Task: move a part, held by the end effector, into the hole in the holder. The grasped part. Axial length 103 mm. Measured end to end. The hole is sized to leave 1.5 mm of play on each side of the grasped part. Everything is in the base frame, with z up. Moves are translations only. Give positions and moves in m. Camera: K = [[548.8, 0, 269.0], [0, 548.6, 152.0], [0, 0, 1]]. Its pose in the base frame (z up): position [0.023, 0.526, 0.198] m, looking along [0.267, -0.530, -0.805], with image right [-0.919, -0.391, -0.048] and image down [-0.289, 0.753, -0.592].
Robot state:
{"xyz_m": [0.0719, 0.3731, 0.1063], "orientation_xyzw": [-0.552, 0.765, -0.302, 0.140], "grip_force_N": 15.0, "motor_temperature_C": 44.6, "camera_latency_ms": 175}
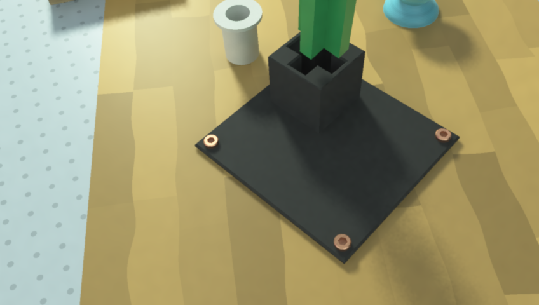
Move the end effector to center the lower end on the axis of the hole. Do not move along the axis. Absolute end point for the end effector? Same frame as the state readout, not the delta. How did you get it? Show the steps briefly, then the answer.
Now at [0.0719, 0.3731, 0.1063]
Move by [0.0032, -0.0018, 0.0000]
x: 0.0719 + 0.0032 = 0.0751
y: 0.3731 - 0.0018 = 0.3713
z: 0.1063 + 0.0000 = 0.1063
Answer: [0.0751, 0.3713, 0.1063]
